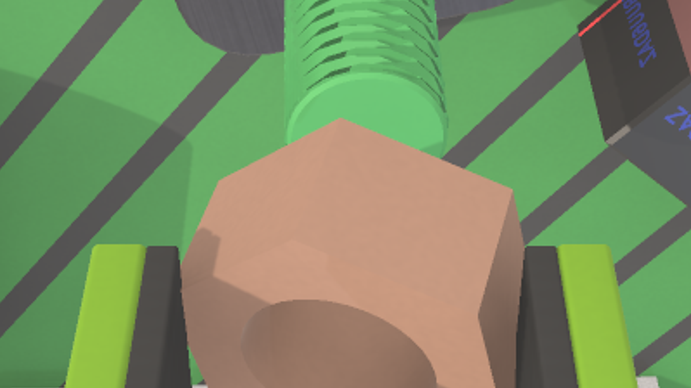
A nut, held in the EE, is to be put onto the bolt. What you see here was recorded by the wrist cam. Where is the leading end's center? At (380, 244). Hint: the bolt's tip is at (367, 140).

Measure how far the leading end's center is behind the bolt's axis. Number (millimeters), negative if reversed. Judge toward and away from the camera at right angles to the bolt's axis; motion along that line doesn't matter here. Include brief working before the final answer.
Leading end at (380, 244), bolt at (367, 140)
Gap along the axis ≈ 17.2 mm
Pushed straight on, it lands at (372, 120)
Its miss has a component of 20.0 px toward the viewer
Scale that way ≈ 8.35 px/mm
Offset = 20.0 / 8.35 = 2.4 mm
=> -2.4
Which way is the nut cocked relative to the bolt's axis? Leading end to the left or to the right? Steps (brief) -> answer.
Leading end at (380, 244)
10 mm back along its center line: (349, 332)
If it were straight, that would be at (385, 327)
The difference has a component of 36.3 px to the left
At about 12.29 px/mm, that's 36.3 / 12.29 = 3.0 mm
Its rear end leans asin(3.0 / 10) = 17° that way, so its leading end points to the right
=> Right
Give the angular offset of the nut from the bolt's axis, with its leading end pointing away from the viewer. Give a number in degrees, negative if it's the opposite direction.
-5
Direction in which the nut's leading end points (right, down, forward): [0.26, -0.74, 0.62]
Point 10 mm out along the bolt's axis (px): (371, 210)
